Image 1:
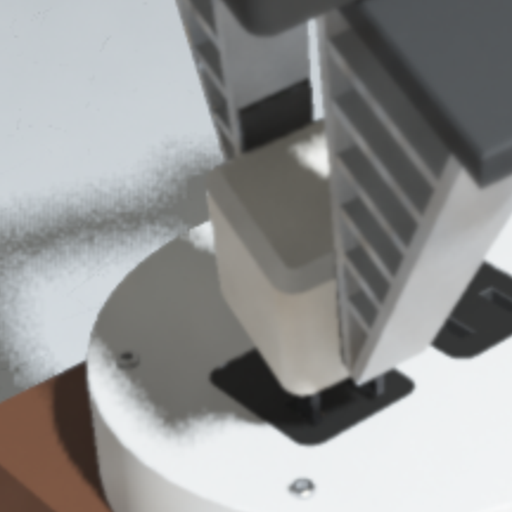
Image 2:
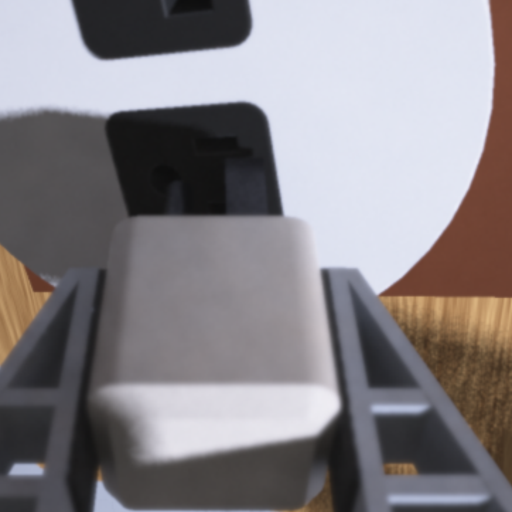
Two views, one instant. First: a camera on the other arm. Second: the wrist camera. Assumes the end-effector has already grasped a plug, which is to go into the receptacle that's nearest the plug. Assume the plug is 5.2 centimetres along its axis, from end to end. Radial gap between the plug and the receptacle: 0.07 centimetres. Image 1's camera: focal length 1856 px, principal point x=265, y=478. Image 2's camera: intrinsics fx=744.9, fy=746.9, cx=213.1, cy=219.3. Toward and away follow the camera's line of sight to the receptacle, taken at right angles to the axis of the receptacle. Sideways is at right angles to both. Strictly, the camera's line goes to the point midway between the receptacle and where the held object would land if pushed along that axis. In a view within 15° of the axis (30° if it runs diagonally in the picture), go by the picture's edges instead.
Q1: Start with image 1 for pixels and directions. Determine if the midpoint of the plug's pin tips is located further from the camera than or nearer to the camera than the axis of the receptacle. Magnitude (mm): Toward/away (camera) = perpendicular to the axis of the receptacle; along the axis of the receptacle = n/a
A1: Nearer, 4 mm

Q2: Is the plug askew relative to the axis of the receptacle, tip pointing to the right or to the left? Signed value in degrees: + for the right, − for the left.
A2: 2

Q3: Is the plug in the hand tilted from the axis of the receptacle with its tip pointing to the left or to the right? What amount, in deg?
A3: Right, 2°

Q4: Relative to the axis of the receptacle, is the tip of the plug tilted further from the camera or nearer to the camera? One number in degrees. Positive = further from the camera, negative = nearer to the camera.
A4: 19

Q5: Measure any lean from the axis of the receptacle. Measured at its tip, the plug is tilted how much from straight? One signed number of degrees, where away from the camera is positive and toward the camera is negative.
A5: +19°

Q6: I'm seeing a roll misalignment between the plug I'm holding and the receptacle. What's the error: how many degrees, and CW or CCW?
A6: 13° CW

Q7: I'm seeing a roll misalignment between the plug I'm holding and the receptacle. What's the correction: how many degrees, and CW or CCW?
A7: 13° CCW
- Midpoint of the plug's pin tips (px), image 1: x=326, y=377
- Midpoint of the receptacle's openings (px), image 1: x=311, y=381
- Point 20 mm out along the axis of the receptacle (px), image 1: x=309, y=290
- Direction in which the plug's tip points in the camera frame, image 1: [0.07, 0.50, 0.86]
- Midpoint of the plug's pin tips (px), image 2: x=213, y=189
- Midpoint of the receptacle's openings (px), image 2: x=195, y=179
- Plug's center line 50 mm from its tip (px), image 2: x=213, y=450
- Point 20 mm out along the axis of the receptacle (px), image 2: x=157, y=238
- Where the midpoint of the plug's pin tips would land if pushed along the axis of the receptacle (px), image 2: x=219, y=180
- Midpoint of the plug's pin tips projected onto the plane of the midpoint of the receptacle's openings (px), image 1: x=326, y=392

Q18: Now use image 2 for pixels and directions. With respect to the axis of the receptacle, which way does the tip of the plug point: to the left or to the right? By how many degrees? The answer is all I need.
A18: Left, 19°

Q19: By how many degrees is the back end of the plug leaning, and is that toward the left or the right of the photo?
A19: 19°, toward the right.

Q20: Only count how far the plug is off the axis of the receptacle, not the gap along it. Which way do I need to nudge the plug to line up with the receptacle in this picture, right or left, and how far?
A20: Left, 4 mm

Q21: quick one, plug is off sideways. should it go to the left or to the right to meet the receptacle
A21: to the left
